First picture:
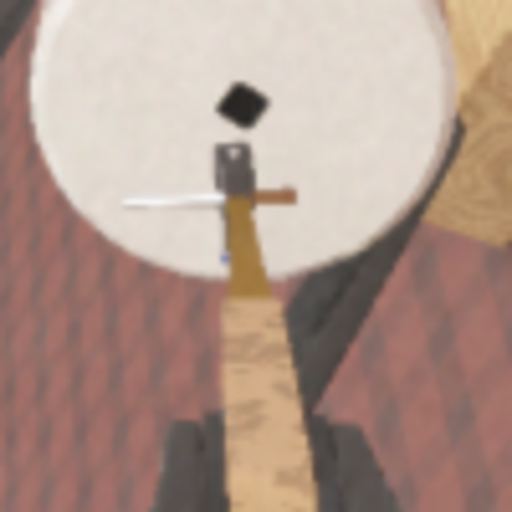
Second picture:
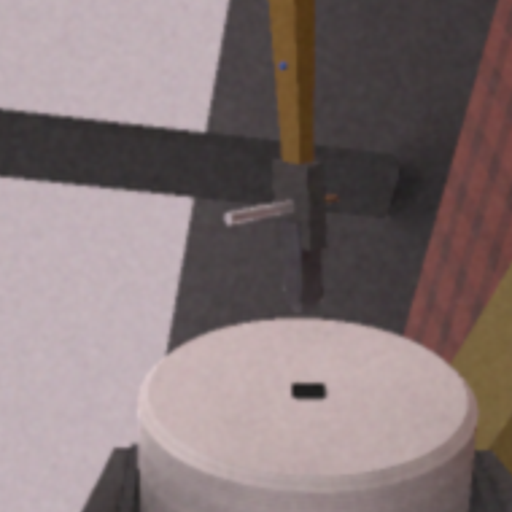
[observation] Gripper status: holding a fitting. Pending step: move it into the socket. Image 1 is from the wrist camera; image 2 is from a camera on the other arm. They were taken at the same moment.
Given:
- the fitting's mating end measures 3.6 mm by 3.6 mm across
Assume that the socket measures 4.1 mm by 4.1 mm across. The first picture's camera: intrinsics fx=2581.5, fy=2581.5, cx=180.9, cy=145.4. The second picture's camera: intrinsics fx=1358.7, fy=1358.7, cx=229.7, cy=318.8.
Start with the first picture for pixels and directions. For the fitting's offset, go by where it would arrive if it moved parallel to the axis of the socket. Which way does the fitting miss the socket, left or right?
left
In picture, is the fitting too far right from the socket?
No
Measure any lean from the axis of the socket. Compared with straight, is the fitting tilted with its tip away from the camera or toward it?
It's tilted with its tip away from the camera.
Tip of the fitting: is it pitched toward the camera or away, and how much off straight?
Away, 9.7°
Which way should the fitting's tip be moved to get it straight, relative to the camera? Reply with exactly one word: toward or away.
toward
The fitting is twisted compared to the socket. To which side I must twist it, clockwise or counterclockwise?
Clockwise
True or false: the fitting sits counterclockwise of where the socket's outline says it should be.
True.
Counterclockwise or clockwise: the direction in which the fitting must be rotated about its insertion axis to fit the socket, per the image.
clockwise
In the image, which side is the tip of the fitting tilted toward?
Left
